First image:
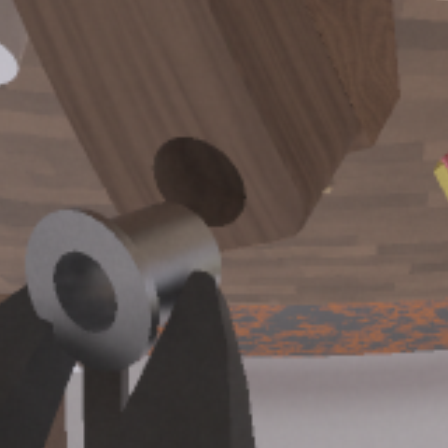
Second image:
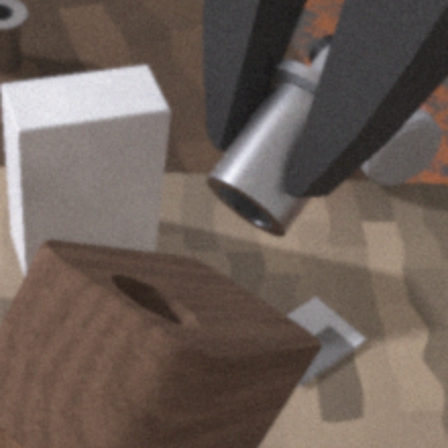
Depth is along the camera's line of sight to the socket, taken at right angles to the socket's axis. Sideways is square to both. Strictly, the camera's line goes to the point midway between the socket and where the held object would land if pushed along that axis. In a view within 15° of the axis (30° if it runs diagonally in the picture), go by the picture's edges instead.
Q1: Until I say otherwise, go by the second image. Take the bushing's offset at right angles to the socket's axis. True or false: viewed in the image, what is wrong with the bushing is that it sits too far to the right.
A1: True

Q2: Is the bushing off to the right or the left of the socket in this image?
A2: The right

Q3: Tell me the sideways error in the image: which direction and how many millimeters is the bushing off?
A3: Right, 6.0 mm

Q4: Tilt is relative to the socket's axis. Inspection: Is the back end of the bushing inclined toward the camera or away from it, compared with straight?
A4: The back end is inclined 19° away from the camera.

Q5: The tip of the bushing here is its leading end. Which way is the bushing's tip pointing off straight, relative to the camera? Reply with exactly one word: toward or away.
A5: toward

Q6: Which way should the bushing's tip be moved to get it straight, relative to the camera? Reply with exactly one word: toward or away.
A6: away

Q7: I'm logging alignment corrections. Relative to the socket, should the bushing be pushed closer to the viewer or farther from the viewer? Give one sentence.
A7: It should be pushed farther from the viewer.

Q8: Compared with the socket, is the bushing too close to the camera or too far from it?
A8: Too close

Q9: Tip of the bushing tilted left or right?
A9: Left

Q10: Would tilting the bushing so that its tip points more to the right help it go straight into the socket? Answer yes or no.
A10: yes

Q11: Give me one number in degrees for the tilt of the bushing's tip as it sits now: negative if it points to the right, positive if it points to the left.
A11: +6°
